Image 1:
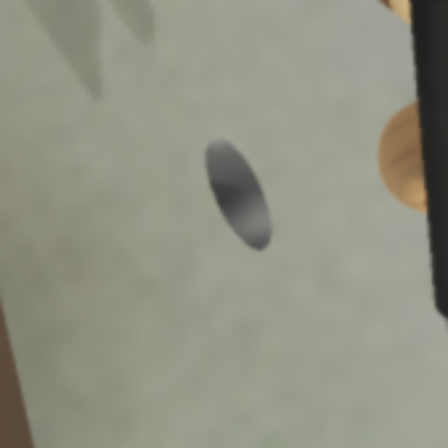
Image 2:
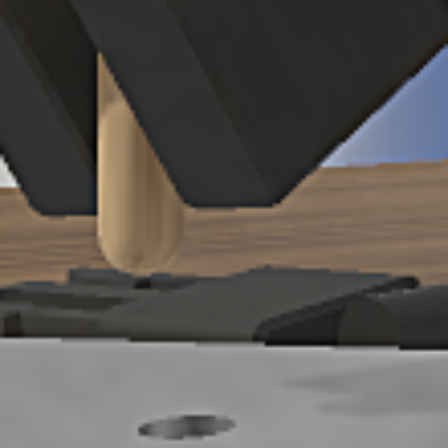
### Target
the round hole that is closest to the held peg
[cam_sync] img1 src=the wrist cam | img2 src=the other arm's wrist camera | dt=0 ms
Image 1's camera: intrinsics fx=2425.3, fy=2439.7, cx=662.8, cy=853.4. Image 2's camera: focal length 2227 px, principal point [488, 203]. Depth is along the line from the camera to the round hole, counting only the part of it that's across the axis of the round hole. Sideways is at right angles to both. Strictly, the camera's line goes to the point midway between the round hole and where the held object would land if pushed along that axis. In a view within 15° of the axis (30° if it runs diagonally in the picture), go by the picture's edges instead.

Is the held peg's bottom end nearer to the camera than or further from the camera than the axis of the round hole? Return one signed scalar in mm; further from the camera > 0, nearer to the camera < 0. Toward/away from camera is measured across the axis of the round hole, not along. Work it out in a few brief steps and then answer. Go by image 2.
Image 2: tip at [141, 274], round hole at [186, 427]
Image 1: tip at [388, 179], round hole at [239, 194]
Let g be the gap along the axis, d the offset away from image 2's camera, and s the offset to the right in image 2
s ≈ -2.6 mm
In image 2 it looks 11.0 mm out along the axis: 0.97 g + 0.23 d = 11.0
In image 1 it looks 8.0 mm out along the axis: 0.92 g - 0.4 d = 8.0
Solving: g = 10.4 mm, d = 3.9 mm
So: 3.9
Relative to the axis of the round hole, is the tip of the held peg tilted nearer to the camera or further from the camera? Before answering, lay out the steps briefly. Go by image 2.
If it were straight, the held peg would be seen about 81° from end-on
It's seen about 84° from end-on
Its back end leans 84 - 81 = 3° further from the camera, so its tip points nearer to the camera
So: nearer
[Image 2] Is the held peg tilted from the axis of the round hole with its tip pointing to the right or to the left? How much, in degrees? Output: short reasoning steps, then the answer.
Tip at [141, 274]
10 mm back along its center line: [141, 133]
If it were straight, that would be at [133, 134]
The difference has a component of 8.2 px to the right
At about 14.35 px/mm, that's 8.2 / 14.35 = 0.6 mm
Its back end leans asin(0.6 / 10) = 3° that way, so its tip points to the left
So: left, 3°
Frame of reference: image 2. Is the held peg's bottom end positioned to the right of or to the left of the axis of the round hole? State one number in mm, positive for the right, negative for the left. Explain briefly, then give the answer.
Tip at [141, 274], round hole at [186, 427]
Gap along the axis ≈ 10.4 mm
Pushed straight in, it lands at [149, 417]
Its miss has a component of 36.6 px to the left
Scale that way ≈ 14.27 px/mm
Offset = 36.6 / 14.27 = 2.6 mm
So: -2.6
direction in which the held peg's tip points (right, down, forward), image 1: [-0.86, 0.30, 0.42]
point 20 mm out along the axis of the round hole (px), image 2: [171, 143]
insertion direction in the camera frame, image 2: [0.03, 0.99, 0.14]
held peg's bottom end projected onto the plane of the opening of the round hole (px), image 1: [233, 247]
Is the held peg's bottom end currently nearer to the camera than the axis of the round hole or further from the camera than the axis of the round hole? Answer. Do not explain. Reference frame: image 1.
nearer
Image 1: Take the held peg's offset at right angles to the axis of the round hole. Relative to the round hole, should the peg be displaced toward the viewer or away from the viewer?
Away from the viewer
